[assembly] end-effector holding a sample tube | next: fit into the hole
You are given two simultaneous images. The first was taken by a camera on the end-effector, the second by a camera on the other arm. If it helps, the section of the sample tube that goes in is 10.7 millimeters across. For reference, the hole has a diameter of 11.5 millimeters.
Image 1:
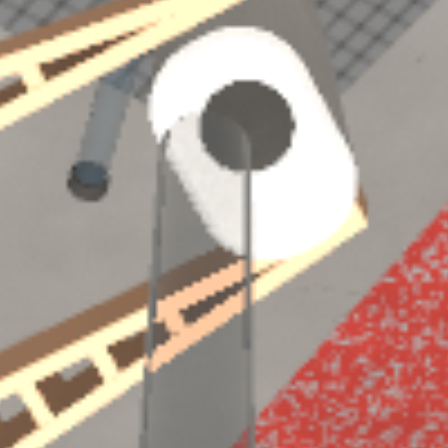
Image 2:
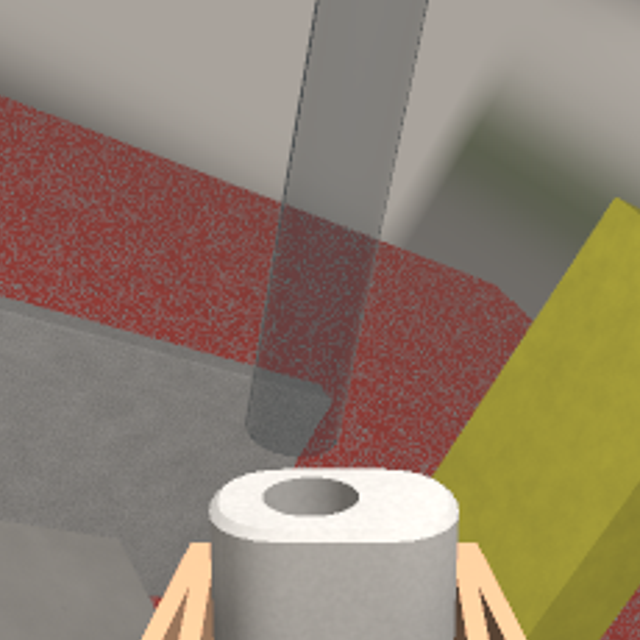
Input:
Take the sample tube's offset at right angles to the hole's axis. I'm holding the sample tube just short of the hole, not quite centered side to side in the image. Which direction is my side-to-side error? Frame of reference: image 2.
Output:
Leftward.
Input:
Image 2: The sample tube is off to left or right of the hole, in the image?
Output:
Left
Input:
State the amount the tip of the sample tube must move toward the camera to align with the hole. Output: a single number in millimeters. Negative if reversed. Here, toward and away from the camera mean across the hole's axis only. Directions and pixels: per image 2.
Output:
-4
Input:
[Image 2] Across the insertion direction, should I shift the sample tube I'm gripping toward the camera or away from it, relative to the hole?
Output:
I should shift it away from the camera.
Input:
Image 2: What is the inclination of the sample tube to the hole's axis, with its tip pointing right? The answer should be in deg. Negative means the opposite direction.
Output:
-10
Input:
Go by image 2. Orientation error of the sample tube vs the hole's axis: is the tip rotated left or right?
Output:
Left
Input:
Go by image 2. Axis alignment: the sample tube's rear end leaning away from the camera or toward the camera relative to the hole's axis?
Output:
Toward
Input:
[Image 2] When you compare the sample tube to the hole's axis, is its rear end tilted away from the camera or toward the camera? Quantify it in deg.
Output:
Toward, 7°
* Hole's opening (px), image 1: (247,127)
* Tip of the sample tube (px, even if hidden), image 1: (205,150)
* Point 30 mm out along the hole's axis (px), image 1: (251,199)
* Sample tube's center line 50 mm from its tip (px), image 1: (198,391)
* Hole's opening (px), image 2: (310,496)
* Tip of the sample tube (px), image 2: (290,436)
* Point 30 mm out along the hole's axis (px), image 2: (309,247)
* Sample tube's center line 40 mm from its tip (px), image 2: (356,85)
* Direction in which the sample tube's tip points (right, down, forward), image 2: [-0.18, 0.88, 0.44]
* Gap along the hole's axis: 9 mm
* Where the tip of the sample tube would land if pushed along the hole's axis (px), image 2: (291,512)
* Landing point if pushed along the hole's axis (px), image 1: (205,129)
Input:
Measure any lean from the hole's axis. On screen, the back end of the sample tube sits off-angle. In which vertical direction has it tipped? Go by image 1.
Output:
Down
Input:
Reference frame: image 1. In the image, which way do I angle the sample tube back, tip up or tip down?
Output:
Tip down
